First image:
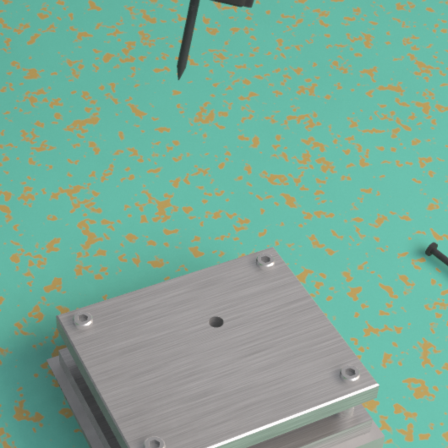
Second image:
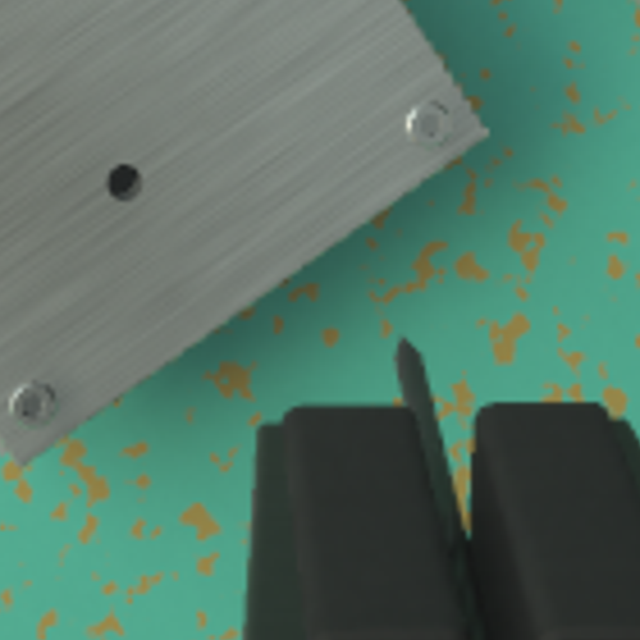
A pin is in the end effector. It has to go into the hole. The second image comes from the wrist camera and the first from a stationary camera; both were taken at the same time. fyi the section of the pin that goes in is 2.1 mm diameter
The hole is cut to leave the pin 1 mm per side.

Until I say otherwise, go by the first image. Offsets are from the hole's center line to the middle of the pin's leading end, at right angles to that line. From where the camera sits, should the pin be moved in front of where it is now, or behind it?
in front
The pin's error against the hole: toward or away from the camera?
Away
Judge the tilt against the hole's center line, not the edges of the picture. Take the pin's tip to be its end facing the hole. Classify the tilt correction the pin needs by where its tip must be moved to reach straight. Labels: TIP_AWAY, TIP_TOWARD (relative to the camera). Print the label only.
TIP_AWAY
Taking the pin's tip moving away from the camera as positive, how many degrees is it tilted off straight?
-16°
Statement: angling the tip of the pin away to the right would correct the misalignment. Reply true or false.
true
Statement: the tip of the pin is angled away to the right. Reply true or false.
false
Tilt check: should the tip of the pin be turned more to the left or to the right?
right
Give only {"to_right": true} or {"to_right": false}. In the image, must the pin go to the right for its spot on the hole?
{"to_right": true}
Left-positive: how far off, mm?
11 mm
